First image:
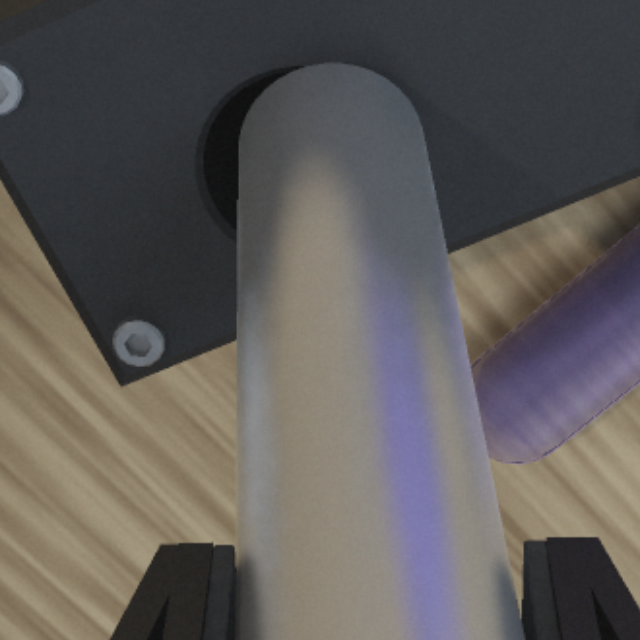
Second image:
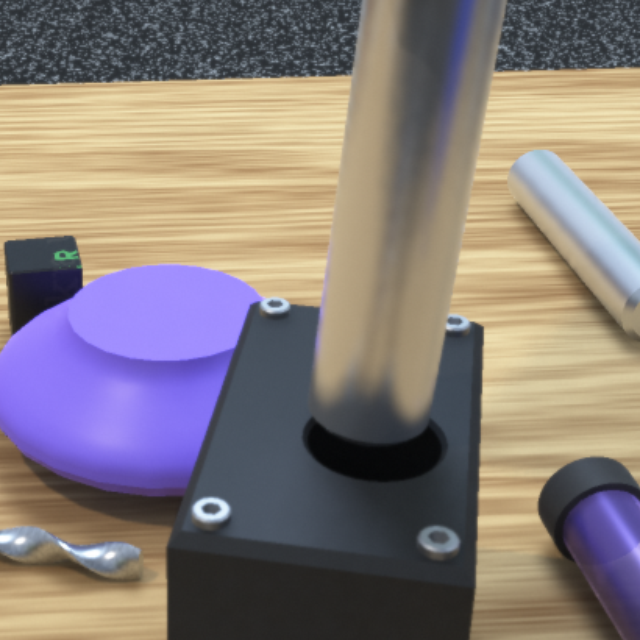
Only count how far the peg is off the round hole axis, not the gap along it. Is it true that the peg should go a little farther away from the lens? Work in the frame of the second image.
No
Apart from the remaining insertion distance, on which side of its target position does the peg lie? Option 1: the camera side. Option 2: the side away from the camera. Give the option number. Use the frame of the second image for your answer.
2
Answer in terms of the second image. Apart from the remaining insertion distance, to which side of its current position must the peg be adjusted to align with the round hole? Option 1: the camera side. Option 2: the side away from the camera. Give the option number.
1
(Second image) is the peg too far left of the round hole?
yes
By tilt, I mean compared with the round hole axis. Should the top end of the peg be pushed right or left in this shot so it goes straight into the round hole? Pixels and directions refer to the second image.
Left.
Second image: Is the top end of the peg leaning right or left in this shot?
Right.
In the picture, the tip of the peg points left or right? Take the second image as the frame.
left
